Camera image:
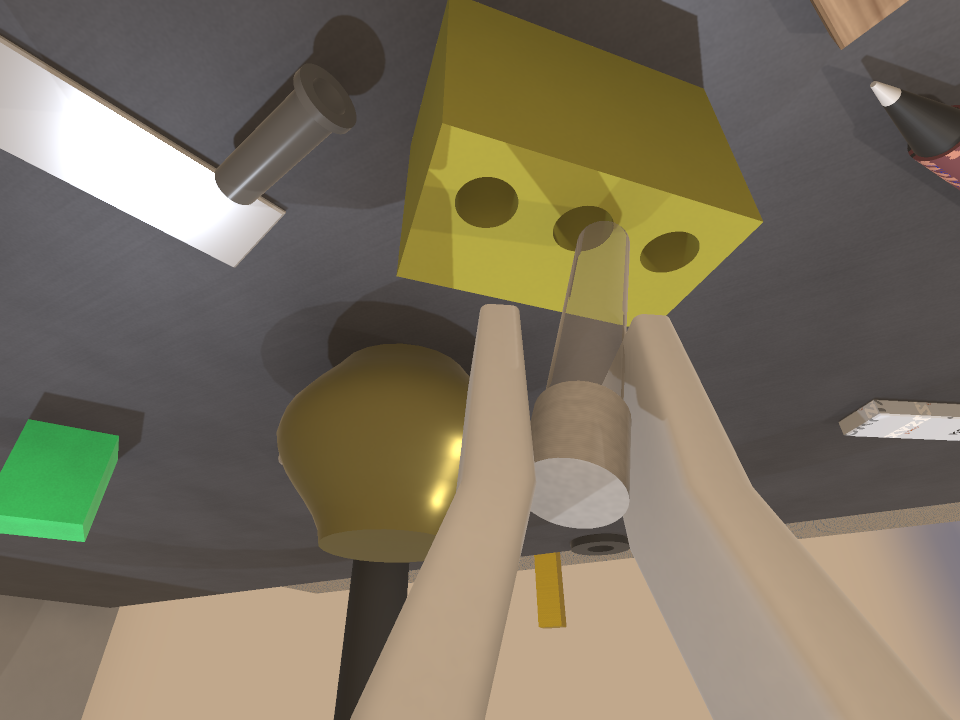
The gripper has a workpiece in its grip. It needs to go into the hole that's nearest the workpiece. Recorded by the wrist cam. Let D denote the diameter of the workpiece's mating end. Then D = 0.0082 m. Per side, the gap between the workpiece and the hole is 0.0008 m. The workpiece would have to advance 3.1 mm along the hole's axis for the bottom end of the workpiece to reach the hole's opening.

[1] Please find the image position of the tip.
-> (603, 242)
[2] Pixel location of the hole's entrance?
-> (583, 229)
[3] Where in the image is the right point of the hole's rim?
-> (613, 222)
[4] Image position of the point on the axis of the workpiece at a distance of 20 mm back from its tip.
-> (594, 311)
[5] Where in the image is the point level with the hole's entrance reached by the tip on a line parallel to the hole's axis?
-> (600, 229)
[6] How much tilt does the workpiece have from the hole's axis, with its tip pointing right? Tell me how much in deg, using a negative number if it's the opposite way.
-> +8
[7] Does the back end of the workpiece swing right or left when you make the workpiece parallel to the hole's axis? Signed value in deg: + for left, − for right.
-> -8
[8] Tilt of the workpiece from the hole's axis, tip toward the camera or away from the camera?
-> away
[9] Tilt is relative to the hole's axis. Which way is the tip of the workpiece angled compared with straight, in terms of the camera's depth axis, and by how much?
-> Away from the camera, 21°
